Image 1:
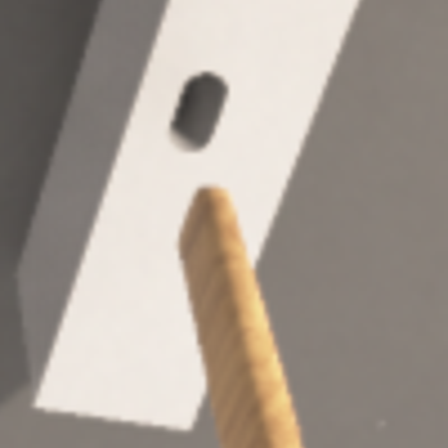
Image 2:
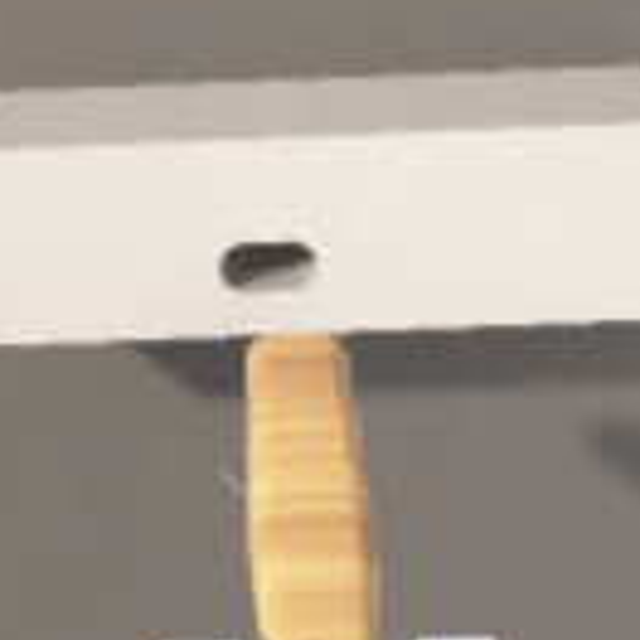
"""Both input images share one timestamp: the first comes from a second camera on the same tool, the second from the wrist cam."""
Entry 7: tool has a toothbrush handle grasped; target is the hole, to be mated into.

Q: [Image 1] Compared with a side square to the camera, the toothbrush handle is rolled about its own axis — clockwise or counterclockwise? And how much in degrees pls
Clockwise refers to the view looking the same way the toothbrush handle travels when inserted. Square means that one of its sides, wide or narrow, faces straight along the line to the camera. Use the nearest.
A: Clockwise, 32°
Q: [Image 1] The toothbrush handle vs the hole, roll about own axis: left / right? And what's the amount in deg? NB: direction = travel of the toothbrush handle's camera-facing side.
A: Right, 1°
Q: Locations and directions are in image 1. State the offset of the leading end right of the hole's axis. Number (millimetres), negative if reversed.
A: -4.2
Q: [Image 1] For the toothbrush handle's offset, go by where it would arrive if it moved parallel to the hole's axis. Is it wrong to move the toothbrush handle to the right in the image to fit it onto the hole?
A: No
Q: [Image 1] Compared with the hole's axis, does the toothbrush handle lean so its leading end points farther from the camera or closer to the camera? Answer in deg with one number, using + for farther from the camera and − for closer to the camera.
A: -1
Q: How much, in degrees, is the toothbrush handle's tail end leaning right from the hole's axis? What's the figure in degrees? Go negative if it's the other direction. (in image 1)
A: -3
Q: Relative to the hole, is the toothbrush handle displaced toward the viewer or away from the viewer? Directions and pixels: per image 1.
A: Away from the viewer
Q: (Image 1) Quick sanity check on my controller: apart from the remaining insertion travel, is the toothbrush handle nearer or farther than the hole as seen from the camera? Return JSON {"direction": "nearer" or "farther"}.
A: {"direction": "farther"}
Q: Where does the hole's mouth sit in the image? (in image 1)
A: [198, 112]
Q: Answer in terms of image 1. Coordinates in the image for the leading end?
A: [200, 207]
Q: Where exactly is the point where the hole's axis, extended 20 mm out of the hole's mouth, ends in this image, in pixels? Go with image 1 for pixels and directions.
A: [224, 178]
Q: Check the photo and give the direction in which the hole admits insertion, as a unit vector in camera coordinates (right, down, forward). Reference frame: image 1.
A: [-0.22, -0.50, 0.84]
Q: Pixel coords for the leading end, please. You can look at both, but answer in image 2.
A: [295, 343]
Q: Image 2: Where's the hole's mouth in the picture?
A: [268, 267]
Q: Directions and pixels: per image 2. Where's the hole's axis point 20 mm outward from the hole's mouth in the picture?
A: [264, 317]
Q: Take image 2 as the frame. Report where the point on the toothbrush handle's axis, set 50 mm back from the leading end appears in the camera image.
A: [313, 553]
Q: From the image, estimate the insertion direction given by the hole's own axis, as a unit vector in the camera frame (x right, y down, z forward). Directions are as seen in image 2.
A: [-0.01, -0.37, 0.93]
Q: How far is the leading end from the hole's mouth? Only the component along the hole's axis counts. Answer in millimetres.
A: 22.4 mm
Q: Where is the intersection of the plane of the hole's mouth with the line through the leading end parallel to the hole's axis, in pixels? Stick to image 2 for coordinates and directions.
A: [297, 285]
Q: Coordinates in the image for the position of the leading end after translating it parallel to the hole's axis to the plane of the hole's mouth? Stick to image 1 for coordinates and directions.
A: [173, 131]
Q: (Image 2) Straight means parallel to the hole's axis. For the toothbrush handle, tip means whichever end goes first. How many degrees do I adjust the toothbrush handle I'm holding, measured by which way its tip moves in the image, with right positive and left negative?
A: 2°
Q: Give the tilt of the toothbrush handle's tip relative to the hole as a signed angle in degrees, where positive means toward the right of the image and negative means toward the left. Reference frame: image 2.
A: -2°
